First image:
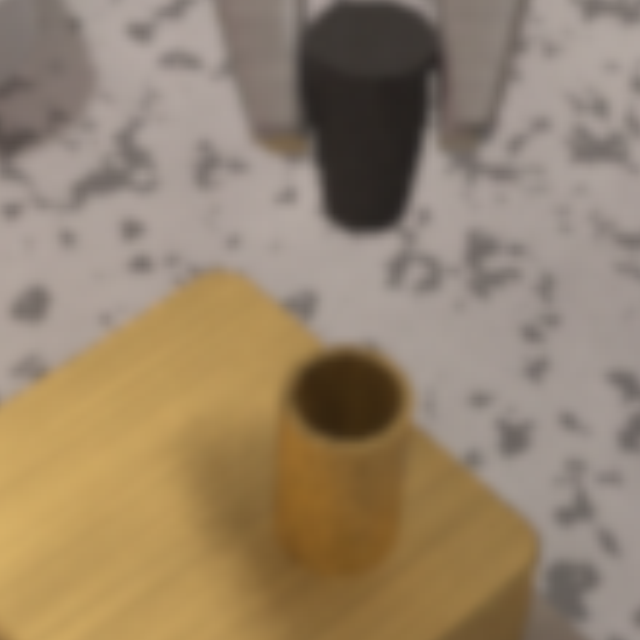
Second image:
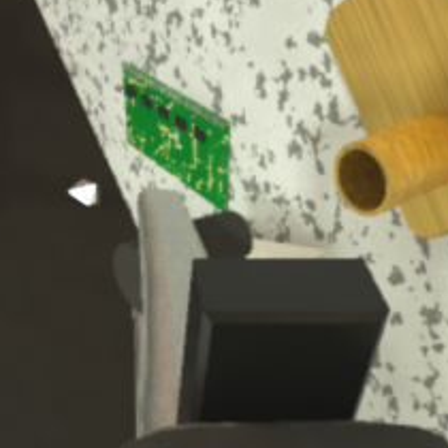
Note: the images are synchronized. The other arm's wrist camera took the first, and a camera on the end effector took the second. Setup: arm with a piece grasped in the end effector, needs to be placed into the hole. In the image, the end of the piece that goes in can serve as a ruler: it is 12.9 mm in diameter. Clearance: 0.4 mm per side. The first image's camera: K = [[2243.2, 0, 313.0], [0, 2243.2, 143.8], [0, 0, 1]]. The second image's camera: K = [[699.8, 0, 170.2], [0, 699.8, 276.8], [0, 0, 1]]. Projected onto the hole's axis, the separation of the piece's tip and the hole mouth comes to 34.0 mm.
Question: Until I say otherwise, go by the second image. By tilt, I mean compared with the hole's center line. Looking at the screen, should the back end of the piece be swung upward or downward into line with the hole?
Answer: upward
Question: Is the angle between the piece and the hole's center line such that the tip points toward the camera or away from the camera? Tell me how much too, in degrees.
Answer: away, 4.9°
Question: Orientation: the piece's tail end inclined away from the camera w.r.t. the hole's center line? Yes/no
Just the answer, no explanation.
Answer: no
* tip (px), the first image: (365, 205)
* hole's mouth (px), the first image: (347, 396)
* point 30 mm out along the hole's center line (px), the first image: (362, 231)
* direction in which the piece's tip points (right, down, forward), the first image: [-0.02, 0.76, 0.65]
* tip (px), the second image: (235, 233)
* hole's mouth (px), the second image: (361, 180)
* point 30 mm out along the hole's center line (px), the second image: (251, 226)
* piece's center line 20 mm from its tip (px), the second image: (153, 272)
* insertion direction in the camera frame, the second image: [0.83, -0.36, 0.43]
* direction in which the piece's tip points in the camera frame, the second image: [0.78, -0.38, 0.50]
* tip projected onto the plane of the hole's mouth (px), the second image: (362, 180)
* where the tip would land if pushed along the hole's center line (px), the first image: (348, 395)
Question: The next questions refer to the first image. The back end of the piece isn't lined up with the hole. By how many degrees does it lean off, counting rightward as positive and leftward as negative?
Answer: -2.0°
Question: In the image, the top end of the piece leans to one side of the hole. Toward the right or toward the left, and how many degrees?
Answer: Toward the left, 2.0°
